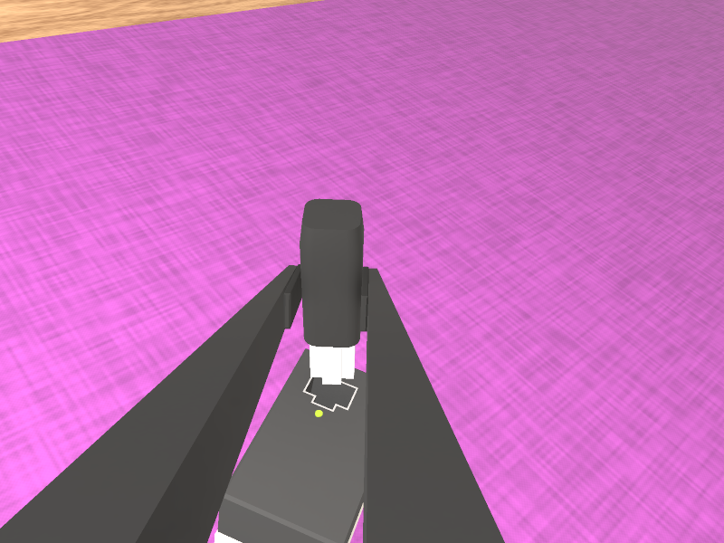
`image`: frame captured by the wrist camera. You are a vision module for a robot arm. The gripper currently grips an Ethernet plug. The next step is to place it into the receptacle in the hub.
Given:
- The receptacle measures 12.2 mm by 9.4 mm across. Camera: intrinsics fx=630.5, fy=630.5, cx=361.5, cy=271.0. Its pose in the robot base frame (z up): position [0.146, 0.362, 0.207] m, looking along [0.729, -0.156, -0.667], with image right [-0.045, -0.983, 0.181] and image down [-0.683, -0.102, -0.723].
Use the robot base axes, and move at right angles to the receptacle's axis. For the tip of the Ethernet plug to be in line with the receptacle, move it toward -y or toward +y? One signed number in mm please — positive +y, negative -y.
0.1

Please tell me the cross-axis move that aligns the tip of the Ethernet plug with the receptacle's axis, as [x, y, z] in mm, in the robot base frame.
[-4.2, 0.1, 0.0]

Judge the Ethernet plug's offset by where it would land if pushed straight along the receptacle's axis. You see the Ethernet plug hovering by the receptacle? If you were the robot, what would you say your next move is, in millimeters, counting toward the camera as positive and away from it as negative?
+4.2 mm

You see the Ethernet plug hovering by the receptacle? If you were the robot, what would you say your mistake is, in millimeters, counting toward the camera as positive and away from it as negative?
-4.2 mm

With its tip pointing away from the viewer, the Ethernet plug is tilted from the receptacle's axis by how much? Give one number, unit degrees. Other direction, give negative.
-2

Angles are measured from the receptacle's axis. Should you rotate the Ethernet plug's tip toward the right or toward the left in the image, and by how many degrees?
Toward the left, 9°

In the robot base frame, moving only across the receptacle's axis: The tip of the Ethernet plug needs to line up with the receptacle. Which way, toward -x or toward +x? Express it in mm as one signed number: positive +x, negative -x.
-4.2

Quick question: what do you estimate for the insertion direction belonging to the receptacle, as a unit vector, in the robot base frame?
[0.00, 0.00, -1.00]

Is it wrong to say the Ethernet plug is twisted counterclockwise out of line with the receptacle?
No
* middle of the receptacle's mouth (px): (330, 389)
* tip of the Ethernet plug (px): (333, 369)
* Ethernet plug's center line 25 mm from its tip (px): (332, 300)
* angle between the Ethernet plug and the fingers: 64°
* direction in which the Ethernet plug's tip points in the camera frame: [-0.03, 0.77, 0.63]
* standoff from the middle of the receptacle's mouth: 3.6 mm
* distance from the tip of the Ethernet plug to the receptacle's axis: 4.2 mm
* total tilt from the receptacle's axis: 9°
